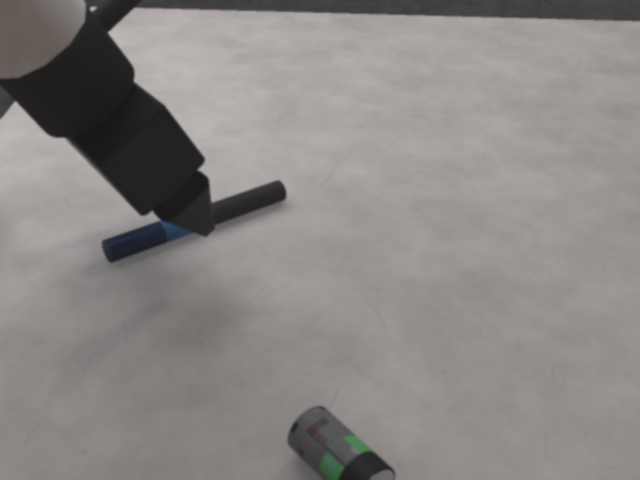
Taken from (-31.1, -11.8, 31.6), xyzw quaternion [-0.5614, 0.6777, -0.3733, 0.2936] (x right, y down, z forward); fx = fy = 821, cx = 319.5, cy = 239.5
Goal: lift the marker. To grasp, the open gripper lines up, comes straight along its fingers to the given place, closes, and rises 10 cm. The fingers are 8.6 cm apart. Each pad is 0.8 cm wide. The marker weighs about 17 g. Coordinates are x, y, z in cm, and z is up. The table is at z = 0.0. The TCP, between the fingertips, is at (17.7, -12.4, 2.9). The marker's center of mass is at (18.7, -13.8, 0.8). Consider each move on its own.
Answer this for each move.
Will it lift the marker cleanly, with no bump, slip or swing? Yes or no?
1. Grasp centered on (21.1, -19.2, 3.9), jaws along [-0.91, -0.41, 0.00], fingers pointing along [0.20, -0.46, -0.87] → No
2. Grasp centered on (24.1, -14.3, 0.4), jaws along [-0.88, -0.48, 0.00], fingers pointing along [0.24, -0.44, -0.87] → No
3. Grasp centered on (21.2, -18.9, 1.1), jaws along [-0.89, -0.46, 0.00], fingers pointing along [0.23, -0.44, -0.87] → Yes
